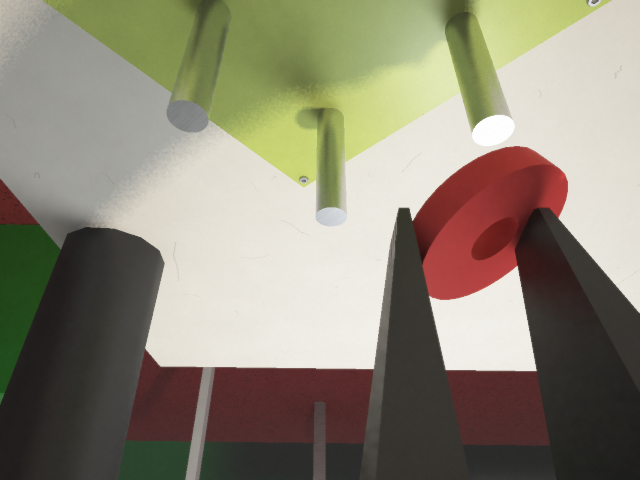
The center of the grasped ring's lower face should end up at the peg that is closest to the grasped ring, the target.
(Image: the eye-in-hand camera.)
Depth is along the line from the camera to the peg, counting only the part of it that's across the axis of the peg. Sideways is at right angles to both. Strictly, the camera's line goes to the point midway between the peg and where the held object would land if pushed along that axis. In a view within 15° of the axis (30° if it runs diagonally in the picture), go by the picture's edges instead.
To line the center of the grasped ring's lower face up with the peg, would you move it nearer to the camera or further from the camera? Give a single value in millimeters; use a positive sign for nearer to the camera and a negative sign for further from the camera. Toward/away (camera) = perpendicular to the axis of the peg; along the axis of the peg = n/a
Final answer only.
-8.6
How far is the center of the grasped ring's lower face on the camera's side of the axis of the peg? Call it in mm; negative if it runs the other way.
+8.6
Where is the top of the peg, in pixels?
(493, 131)
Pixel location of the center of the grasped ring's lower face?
(473, 219)
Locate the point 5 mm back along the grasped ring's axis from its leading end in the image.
(486, 230)
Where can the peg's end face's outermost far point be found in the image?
(496, 144)
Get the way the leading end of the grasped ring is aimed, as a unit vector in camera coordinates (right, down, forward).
[-0.42, -0.64, 0.64]
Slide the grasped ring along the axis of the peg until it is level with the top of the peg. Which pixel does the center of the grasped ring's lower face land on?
(451, 124)
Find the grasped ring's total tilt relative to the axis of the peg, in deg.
27.3
